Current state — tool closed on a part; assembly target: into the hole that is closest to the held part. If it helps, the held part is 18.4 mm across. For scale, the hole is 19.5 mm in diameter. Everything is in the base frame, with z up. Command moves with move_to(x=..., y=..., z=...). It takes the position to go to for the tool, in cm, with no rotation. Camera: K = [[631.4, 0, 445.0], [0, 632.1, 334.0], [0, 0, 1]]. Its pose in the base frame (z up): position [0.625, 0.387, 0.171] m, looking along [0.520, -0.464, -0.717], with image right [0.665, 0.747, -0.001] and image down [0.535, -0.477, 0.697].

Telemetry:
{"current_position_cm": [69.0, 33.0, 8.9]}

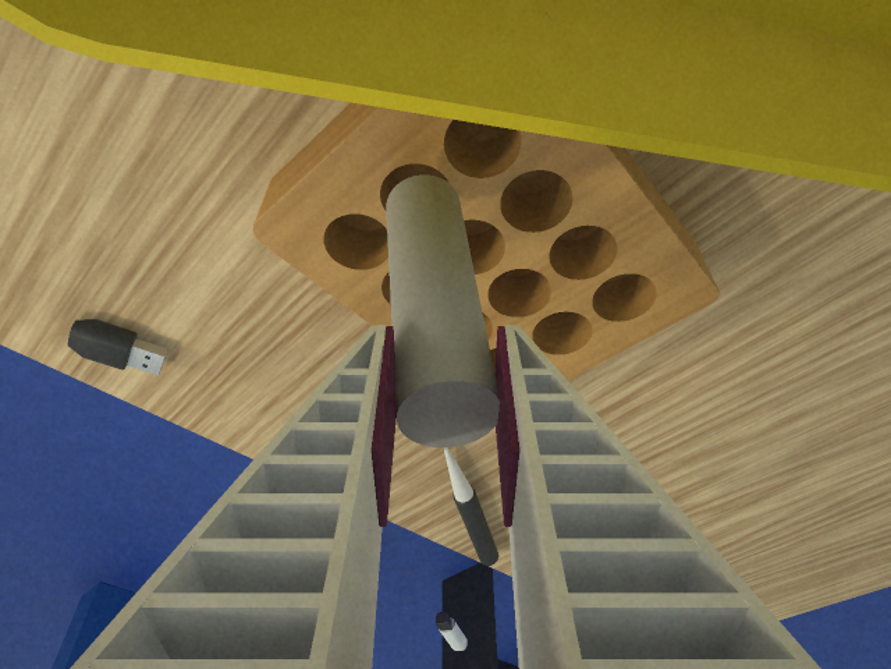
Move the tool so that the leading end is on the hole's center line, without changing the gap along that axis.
move_to(x=69.2, y=32.5, z=8.9)
